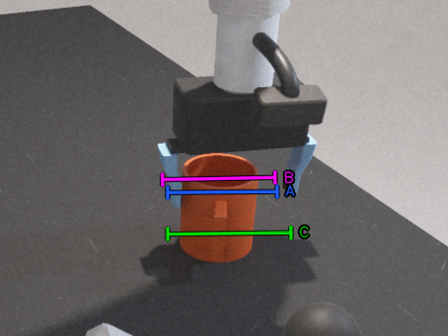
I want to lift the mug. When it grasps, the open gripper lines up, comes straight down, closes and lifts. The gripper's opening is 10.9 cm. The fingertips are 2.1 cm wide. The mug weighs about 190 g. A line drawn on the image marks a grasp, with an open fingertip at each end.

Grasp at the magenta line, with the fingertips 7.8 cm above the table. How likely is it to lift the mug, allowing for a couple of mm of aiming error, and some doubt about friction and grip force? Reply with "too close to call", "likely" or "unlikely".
likely
